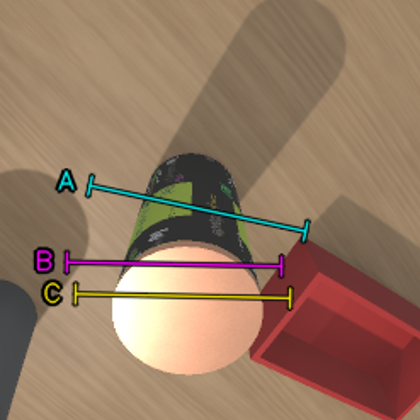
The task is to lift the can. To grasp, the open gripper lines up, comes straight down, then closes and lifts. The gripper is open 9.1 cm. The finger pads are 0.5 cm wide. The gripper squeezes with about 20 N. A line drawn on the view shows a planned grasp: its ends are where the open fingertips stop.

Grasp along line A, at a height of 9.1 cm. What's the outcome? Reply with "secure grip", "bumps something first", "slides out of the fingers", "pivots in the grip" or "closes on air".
slides out of the fingers
